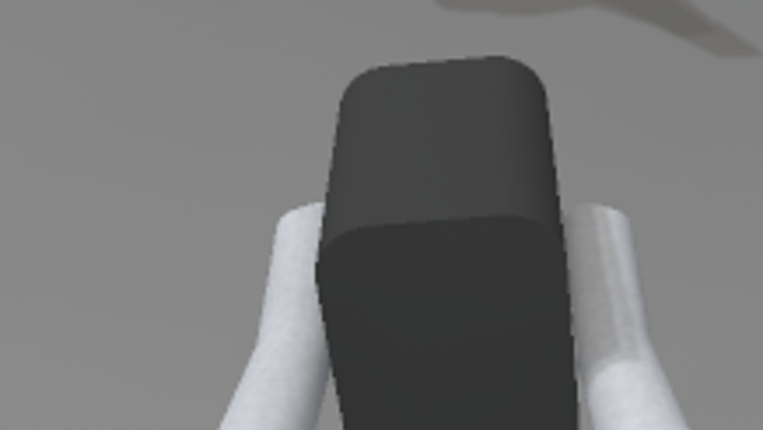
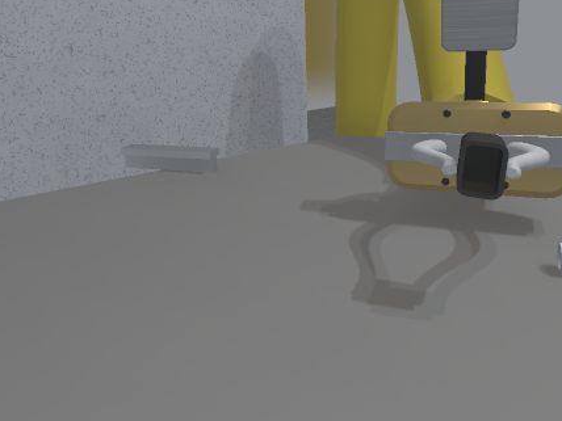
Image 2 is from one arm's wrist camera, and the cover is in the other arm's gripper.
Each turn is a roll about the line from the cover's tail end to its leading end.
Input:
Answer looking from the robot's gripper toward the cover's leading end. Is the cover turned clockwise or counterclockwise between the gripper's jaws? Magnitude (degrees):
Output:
5.9 deg counterclockwise

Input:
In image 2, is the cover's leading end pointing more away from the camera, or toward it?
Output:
Toward

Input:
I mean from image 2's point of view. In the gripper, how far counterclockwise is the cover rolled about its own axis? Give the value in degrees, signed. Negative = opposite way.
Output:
-5.9

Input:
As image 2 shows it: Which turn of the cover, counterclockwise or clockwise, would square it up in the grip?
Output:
Counterclockwise

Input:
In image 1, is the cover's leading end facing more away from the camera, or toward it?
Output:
Away

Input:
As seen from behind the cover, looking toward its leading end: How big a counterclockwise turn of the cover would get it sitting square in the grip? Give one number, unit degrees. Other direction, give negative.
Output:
-5.9
